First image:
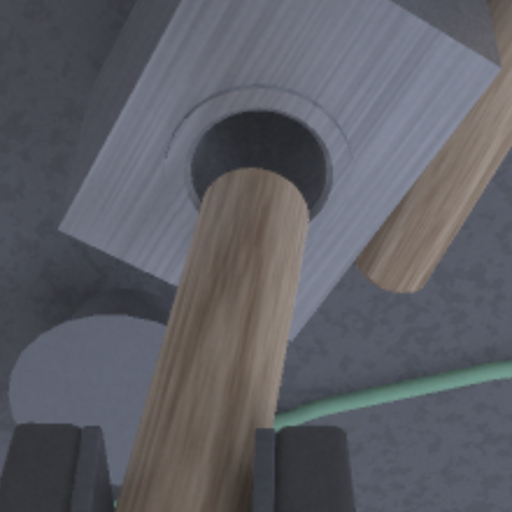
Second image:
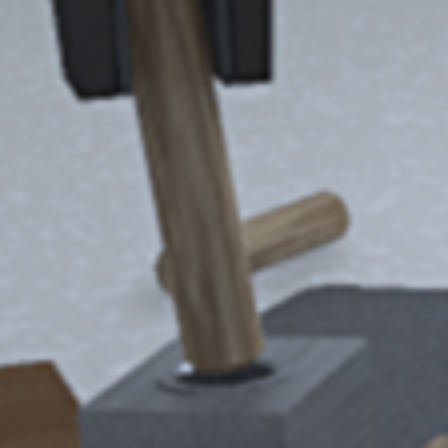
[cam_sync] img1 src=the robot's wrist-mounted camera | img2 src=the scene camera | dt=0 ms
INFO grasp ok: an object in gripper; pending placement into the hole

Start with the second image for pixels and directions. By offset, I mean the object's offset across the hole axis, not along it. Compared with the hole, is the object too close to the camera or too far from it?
Too close

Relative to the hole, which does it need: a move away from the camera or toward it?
away

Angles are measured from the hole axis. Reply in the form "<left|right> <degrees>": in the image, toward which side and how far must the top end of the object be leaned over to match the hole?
right 6
